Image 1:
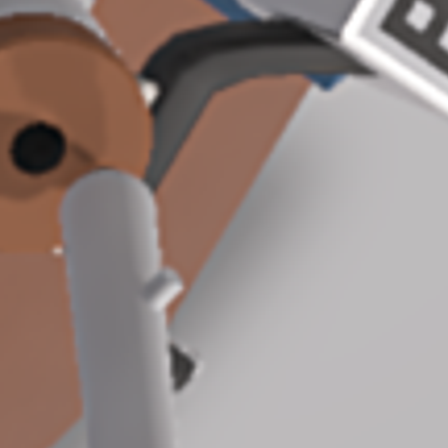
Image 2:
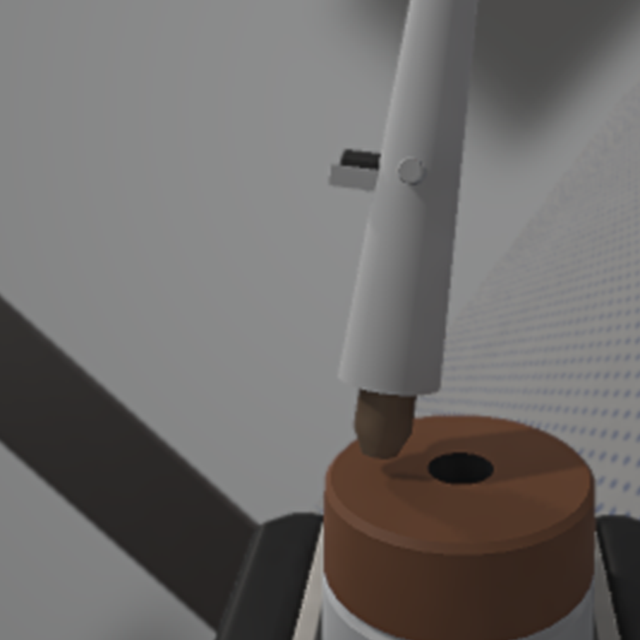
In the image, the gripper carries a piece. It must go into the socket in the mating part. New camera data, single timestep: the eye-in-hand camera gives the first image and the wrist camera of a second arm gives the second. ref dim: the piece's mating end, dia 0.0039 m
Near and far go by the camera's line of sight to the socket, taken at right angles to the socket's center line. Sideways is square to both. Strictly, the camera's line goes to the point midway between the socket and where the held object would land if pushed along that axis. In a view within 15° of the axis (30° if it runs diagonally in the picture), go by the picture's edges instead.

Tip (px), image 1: (104, 180)
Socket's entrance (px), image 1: (38, 148)
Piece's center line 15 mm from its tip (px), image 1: (116, 298)
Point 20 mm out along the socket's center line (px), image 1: (101, 288)
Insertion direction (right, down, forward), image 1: [-0.24, -0.25, 0.94]
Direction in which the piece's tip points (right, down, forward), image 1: [-0.05, -0.31, 0.95]
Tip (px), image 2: (379, 452)
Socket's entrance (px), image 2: (460, 468)
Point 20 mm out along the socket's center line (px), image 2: (465, 167)
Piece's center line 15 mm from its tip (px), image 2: (412, 223)
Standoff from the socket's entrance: 1.3 mm
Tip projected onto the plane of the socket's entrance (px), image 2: (379, 472)
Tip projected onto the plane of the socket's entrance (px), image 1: (100, 172)

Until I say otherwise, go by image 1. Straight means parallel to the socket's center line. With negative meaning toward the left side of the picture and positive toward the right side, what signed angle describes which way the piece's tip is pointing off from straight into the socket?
+11°

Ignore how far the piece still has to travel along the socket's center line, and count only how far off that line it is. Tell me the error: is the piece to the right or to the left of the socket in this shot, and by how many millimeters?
To the right, 3.3 millimeters

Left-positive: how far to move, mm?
3.3 mm

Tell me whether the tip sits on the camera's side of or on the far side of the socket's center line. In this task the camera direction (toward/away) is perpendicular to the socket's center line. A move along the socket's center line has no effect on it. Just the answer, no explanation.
Far side

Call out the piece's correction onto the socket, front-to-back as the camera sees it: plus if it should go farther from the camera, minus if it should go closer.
-4.3 mm
